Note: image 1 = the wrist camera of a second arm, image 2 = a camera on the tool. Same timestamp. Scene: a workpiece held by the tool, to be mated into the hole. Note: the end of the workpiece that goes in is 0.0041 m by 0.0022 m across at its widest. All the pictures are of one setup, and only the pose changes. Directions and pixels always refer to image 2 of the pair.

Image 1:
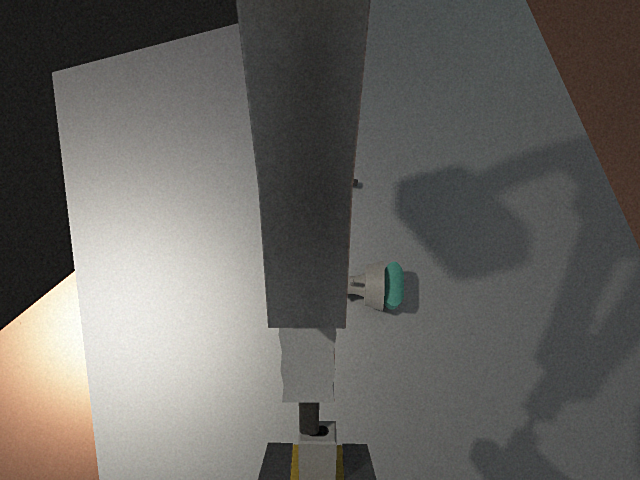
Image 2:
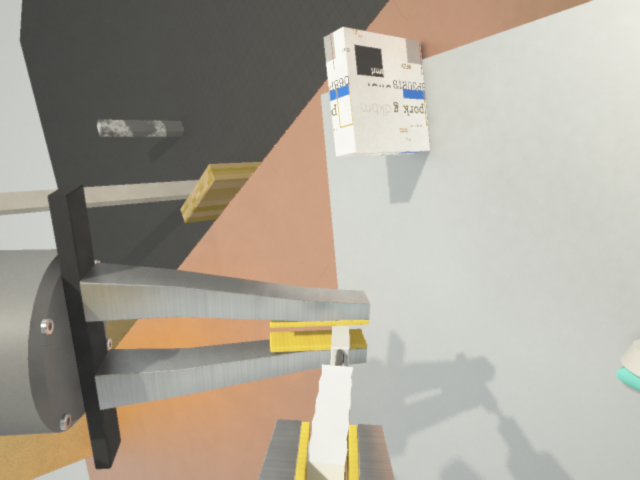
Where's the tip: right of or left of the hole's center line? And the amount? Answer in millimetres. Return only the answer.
0.0 mm
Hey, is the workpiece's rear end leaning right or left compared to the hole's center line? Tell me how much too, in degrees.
3.2 degrees left
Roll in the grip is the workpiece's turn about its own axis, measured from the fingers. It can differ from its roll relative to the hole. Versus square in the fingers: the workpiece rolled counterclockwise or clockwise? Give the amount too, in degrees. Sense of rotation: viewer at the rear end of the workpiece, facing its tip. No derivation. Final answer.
0.0 degrees
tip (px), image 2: (339,354)
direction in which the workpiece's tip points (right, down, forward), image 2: [0.12, -0.33, 0.93]

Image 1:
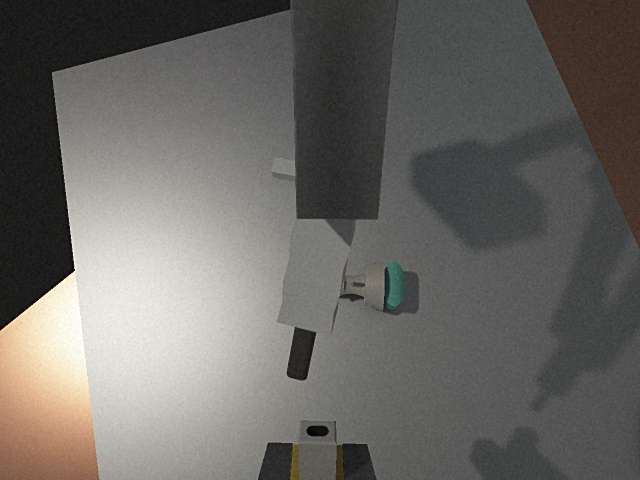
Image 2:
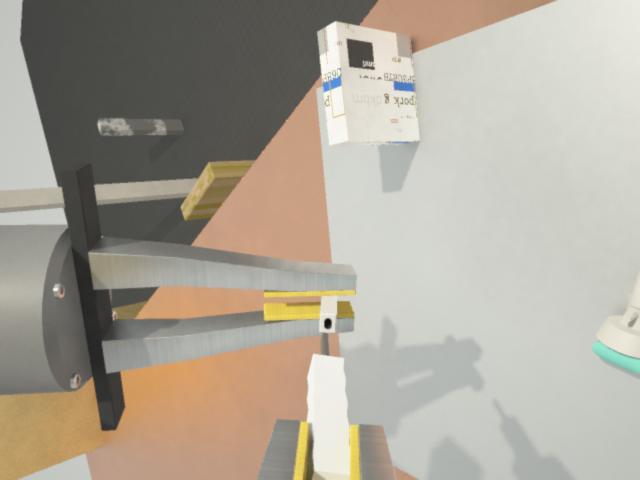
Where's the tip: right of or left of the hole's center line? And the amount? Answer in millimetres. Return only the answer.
0.8 mm left
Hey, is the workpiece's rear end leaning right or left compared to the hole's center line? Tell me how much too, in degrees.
4.0 degrees right
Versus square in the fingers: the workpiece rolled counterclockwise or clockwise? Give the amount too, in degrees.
9.9 degrees clockwise
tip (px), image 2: (324,337)
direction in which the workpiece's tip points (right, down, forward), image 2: [0.00, -0.49, 0.87]

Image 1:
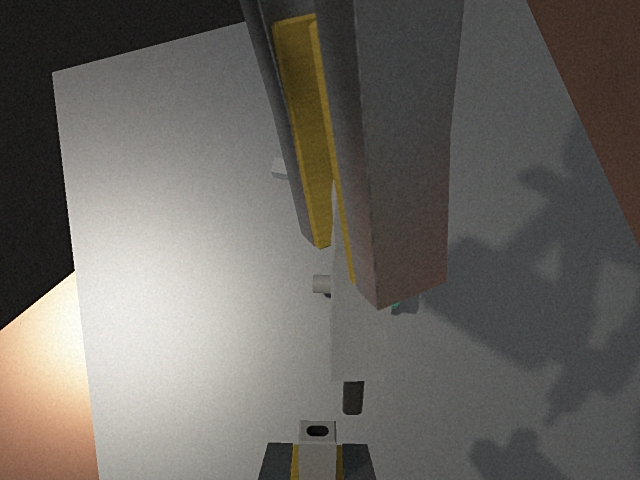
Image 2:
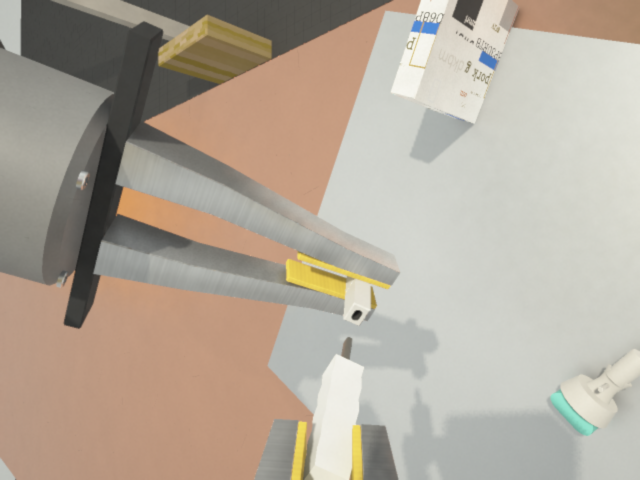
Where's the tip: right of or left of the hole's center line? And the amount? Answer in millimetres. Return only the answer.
2.4 mm left
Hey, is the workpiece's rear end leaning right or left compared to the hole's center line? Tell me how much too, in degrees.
4.0 degrees left
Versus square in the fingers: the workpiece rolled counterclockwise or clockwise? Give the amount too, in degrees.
23.0 degrees clockwise
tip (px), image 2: (348,341)
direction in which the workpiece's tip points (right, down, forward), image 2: [0.18, -0.45, 0.87]

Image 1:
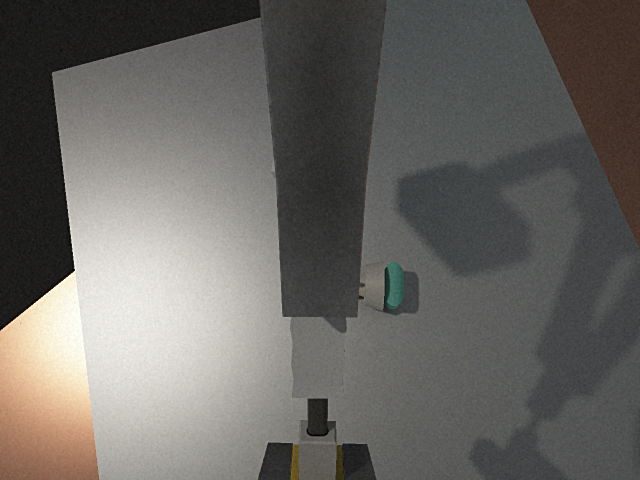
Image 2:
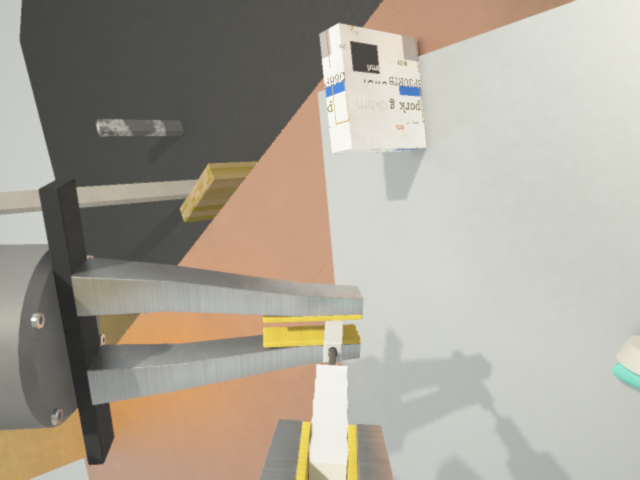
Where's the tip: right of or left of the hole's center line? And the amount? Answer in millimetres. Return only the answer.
0.0 mm
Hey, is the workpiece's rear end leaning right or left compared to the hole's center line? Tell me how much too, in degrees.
0.0 degrees
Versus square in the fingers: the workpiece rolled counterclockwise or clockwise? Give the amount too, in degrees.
0.0 degrees
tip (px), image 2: (332,353)
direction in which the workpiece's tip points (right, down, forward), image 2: [0.06, -0.34, 0.94]

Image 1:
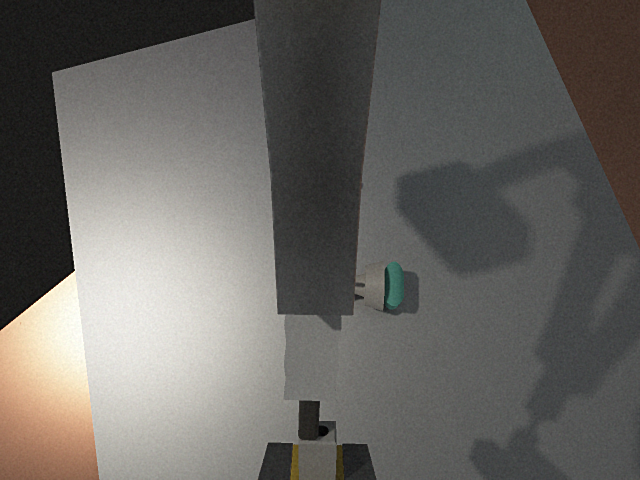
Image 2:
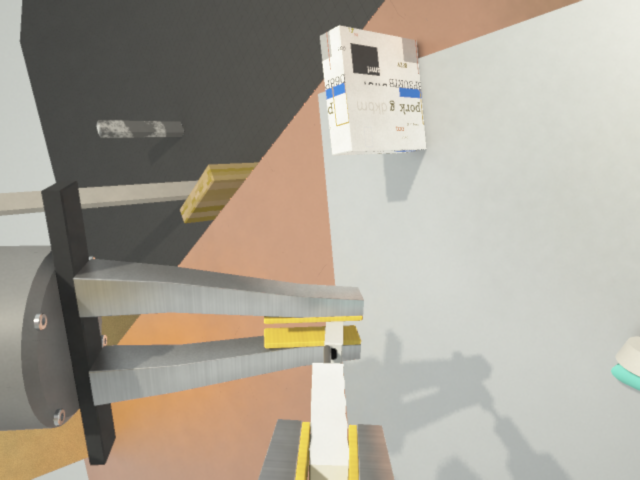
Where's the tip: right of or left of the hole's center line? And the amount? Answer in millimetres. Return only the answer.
2.1 mm left
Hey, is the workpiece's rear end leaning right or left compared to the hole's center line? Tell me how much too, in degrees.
2.5 degrees right
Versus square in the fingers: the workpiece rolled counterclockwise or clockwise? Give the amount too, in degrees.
0.0 degrees
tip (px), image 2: (327,350)
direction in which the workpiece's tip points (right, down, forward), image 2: [0.02, -0.37, 0.93]

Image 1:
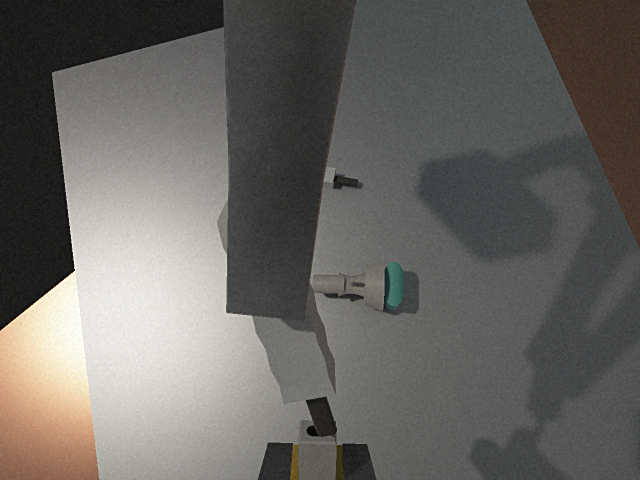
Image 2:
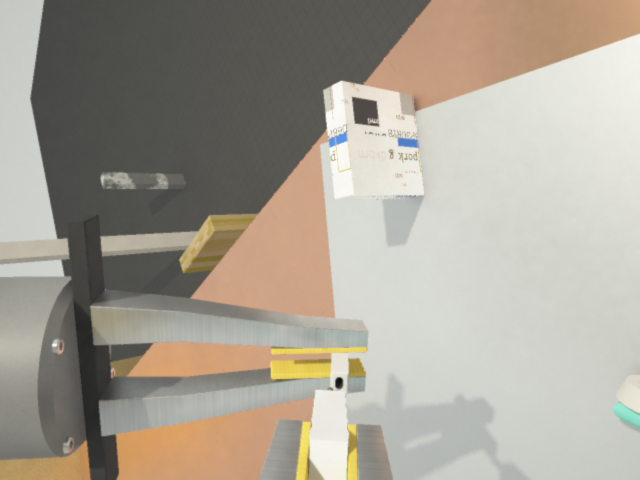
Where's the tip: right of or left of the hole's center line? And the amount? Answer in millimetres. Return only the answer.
2.9 mm left
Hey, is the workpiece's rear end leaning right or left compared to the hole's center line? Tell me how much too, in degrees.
0.5 degrees right
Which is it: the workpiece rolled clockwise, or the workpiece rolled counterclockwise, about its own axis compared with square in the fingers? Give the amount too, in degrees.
0.0 degrees
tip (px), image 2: (330,392)
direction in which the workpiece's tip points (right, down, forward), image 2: [0.05, 0.02, 1.00]
